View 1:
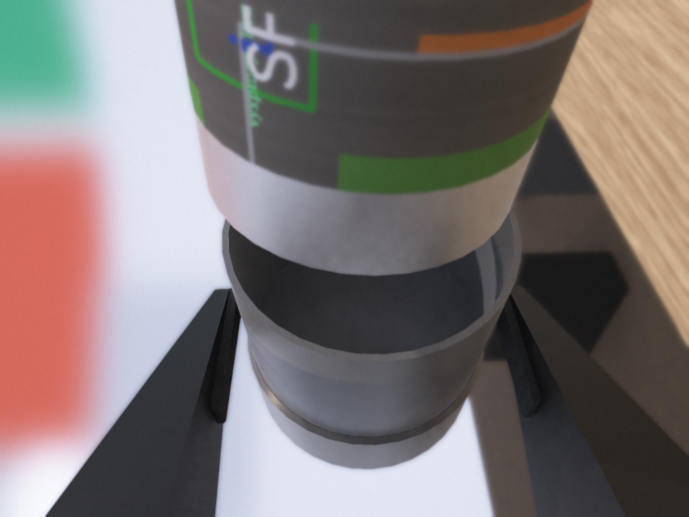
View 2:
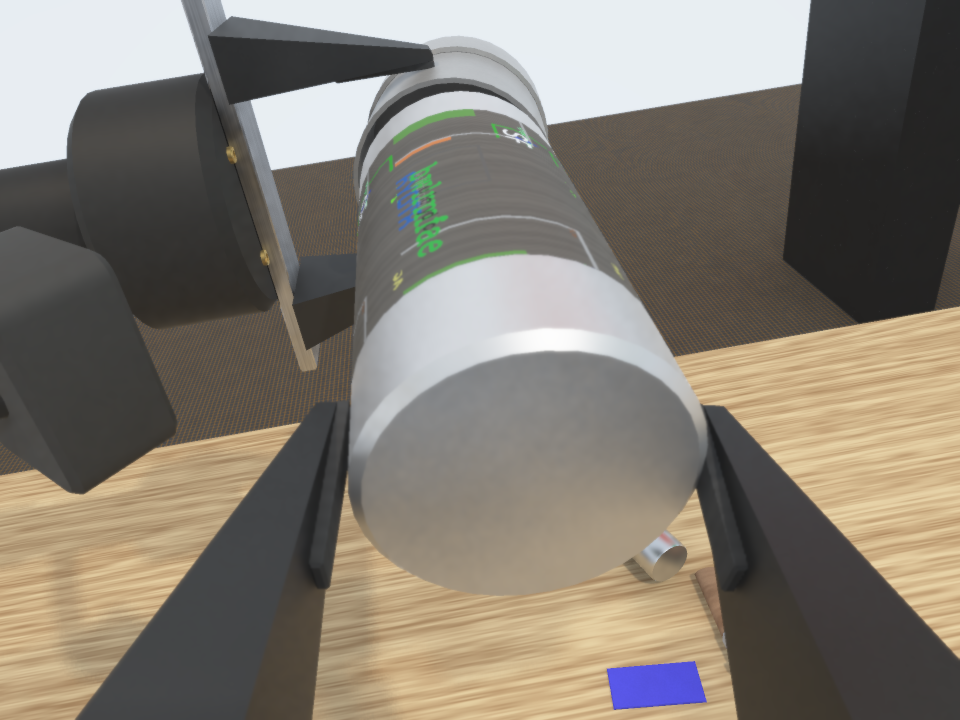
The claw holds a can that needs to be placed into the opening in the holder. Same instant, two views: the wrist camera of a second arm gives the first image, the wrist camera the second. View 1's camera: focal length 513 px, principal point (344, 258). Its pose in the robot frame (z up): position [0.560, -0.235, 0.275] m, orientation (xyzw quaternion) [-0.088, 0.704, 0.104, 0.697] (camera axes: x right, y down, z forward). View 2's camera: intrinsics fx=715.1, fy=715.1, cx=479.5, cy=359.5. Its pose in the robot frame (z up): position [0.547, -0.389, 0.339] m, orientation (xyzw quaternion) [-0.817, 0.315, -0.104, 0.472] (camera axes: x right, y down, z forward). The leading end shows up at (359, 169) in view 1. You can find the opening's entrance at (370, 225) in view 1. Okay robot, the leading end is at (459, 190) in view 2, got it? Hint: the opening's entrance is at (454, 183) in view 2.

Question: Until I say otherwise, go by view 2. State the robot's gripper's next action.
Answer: Tilt the can's back end 6.8 degrees left and 2.6 degrees toward the camera, pivoting on its leading end. Shift the can 1.6 mm left and 2.8 mm away from the camera. Then push it straight in.
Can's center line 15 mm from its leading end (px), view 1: (367, 96)
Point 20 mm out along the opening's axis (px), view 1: (374, 151)
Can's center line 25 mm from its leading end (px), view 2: (468, 228)
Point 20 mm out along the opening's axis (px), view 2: (452, 207)
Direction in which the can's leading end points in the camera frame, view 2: [-0.12, -0.58, 0.80]
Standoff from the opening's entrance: 13.7 mm
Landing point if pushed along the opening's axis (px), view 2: (460, 175)
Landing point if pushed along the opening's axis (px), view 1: (358, 217)
